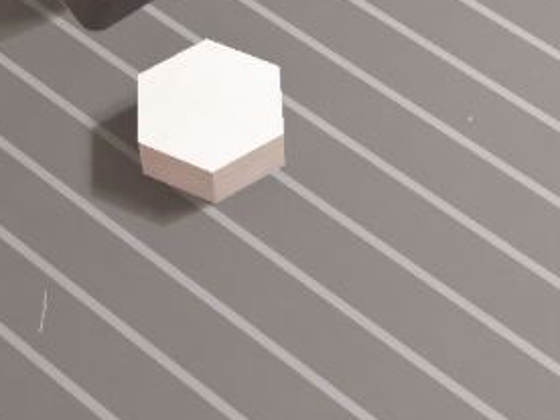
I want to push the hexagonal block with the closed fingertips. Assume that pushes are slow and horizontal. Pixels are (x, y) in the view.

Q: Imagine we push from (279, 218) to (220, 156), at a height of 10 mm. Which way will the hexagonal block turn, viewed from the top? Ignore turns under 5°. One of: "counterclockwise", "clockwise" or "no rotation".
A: clockwise
